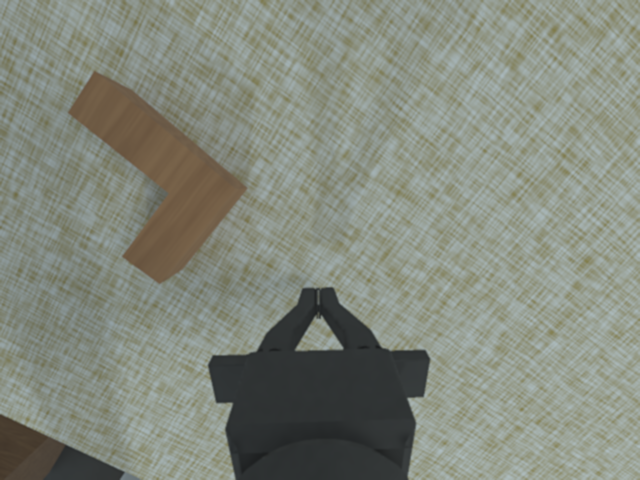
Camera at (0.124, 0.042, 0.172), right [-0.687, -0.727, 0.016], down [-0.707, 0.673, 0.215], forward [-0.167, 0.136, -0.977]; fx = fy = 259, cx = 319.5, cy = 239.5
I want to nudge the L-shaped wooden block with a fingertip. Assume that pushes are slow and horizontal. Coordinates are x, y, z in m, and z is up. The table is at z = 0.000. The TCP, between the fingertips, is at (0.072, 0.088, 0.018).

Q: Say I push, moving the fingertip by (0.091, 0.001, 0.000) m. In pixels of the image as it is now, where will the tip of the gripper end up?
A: (209, 190)

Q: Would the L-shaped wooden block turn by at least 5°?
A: Yes
